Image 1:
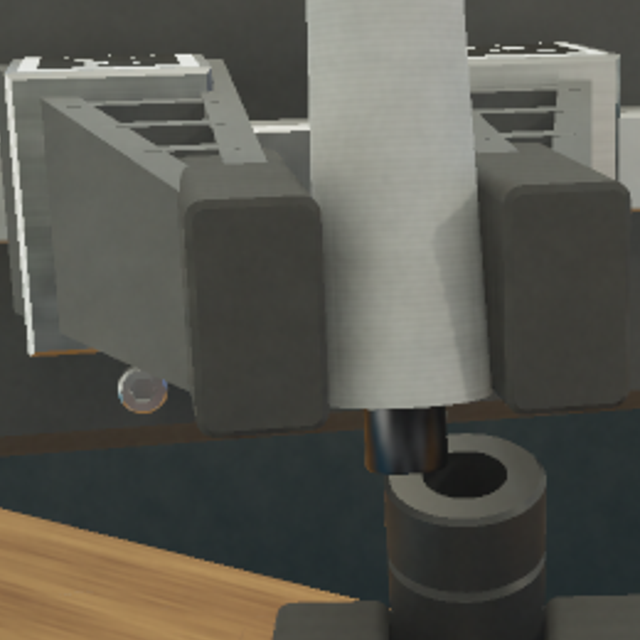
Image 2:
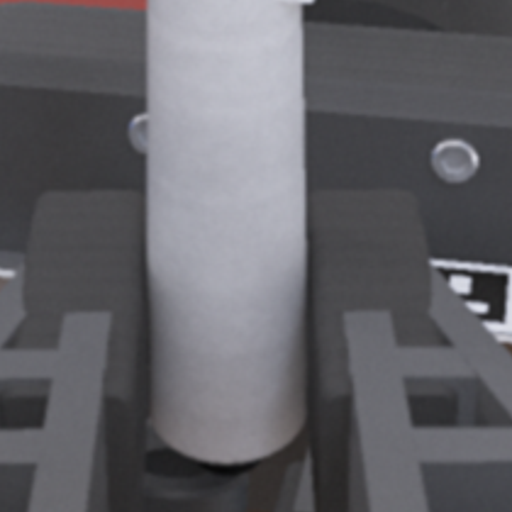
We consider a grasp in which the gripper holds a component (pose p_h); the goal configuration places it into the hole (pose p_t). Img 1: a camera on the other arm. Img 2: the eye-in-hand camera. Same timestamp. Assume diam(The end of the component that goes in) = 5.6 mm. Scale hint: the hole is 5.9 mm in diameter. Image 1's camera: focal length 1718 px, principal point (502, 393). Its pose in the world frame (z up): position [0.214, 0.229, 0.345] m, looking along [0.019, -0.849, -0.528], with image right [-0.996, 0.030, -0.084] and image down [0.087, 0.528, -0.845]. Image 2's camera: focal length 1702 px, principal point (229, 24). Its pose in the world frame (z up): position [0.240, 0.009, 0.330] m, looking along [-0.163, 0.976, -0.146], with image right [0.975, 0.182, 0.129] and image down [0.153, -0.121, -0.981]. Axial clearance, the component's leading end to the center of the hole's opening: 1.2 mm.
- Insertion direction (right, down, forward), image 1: [0.01, 0.85, 0.52]
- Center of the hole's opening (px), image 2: (175, 462)
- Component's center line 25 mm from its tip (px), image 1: (389, 96)
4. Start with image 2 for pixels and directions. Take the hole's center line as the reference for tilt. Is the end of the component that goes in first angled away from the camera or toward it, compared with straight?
away
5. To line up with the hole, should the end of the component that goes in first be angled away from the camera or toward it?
toward
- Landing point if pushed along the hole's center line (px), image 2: (227, 464)
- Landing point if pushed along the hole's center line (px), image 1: (408, 482)
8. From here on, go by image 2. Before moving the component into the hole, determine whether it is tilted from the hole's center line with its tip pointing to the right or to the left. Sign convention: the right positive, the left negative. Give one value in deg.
2.9
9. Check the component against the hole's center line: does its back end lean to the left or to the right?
Left
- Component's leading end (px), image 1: (407, 467)
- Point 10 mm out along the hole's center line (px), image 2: (181, 336)
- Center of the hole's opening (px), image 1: (464, 474)
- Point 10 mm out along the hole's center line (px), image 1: (462, 348)
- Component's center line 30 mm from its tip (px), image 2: (225, 128)
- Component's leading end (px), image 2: (228, 450)
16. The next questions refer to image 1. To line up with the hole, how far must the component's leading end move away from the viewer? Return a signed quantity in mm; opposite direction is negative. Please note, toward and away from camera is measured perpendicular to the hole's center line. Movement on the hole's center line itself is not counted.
0.7
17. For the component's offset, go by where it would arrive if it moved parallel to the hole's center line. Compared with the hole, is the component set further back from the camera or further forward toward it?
Further forward
